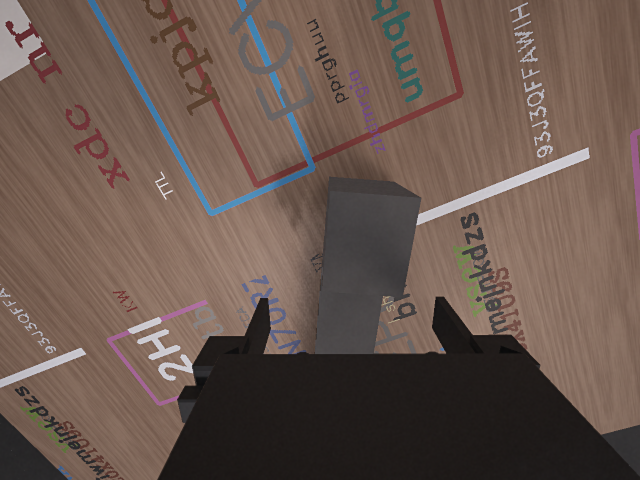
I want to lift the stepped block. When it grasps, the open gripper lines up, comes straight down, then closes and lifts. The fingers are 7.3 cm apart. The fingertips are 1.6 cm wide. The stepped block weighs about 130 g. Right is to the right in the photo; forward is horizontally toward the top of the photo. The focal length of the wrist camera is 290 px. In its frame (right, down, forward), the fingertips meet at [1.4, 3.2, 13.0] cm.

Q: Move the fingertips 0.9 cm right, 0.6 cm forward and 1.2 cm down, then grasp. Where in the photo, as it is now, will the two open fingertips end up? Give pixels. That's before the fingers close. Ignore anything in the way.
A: [292, 288] and [444, 286]

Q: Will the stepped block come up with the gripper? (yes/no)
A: yes

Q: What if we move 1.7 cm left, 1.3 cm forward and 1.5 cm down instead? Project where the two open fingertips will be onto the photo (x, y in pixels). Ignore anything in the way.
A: [239, 271] and [390, 270]

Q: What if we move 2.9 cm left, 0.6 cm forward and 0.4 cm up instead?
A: [200, 305] and [370, 304]
